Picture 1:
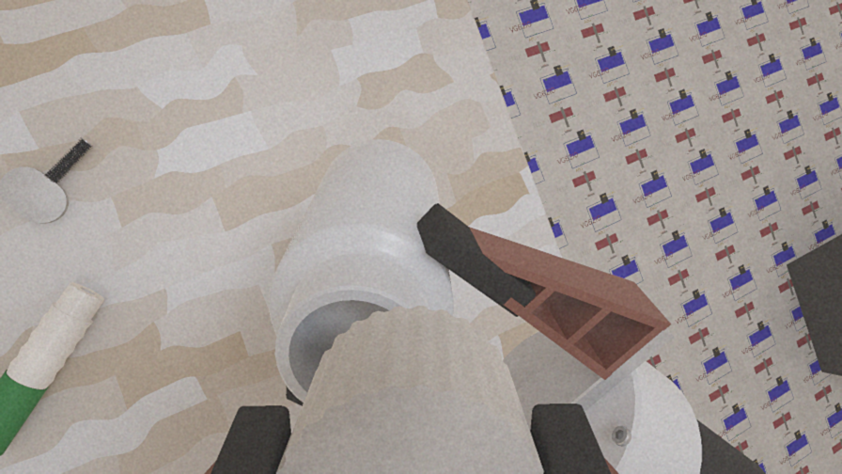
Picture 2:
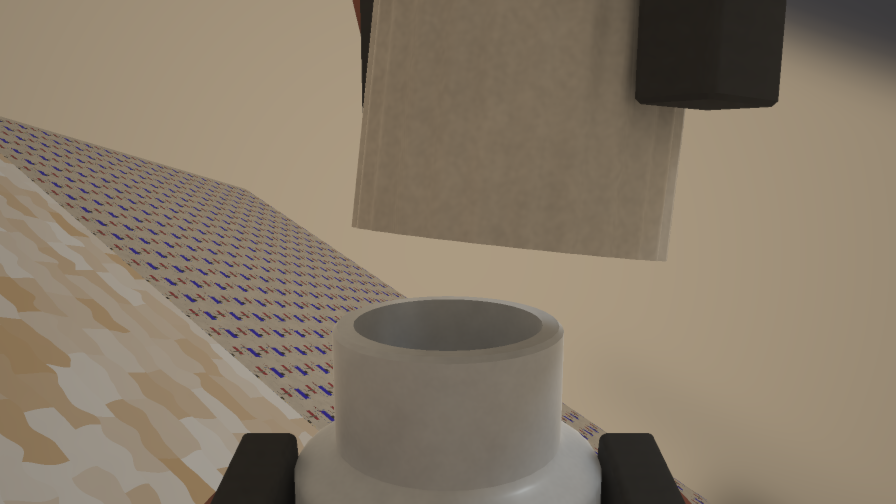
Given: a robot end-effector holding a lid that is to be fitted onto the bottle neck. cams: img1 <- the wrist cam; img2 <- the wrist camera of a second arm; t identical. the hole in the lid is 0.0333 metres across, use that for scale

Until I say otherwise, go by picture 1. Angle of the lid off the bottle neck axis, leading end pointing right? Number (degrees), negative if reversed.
2
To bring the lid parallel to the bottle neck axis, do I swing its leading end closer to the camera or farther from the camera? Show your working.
If it were straight, the lid would be seen about 37° from end-on
It's seen about 29° from end-on
Its back end leans 37 - 29 = 8° closer to the camera, so its leading end points farther from the camera
=> closer
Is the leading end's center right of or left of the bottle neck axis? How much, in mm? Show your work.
Leading end at (412, 401), bottle neck at (353, 357)
Gap along the axis ≈ 12.5 mm
Pushed straight on, it lands at (412, 362)
Its miss has a component of 59.1 px right
Scale that way ≈ 4.93 px/mm
Offset = 59.1 / 4.93 = 12.0 mm
=> right, 12.0 mm
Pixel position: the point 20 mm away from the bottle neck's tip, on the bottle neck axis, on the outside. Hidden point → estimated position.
(343, 423)
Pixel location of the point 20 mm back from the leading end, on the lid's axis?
(411, 467)
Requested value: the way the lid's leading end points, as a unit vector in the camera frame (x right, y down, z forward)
[0.00, -0.22, 0.98]
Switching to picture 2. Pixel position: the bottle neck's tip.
(448, 321)
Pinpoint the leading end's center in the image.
(505, 242)
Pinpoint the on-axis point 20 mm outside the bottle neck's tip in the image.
(448, 177)
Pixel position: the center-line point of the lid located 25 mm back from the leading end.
(528, 33)
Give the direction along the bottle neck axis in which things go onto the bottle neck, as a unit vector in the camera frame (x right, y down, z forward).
[0.00, 0.99, 0.16]
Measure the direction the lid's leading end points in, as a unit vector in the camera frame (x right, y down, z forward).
[-0.11, 0.99, 0.05]
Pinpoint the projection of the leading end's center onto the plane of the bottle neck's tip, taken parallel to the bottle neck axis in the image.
(504, 342)
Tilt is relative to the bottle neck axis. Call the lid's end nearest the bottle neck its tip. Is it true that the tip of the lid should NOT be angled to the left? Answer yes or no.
yes
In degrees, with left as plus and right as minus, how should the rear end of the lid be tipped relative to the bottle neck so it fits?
+6°
